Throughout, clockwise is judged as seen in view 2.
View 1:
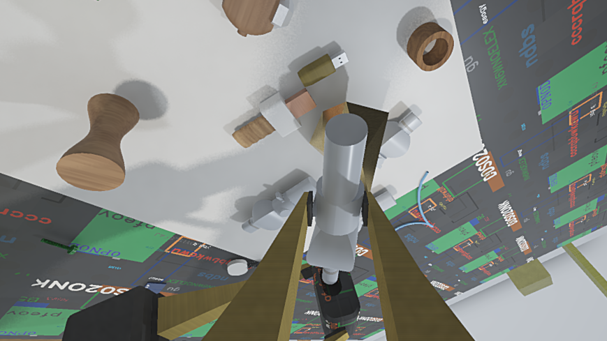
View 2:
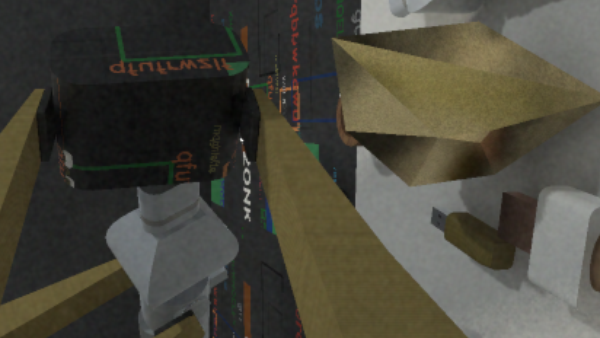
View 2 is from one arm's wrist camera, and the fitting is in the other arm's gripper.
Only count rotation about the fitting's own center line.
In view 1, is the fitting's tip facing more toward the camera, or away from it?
away
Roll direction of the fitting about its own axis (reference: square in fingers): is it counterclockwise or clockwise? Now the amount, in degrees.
counterclockwise, 8.5 degrees
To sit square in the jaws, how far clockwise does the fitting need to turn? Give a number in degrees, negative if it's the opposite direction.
8.5
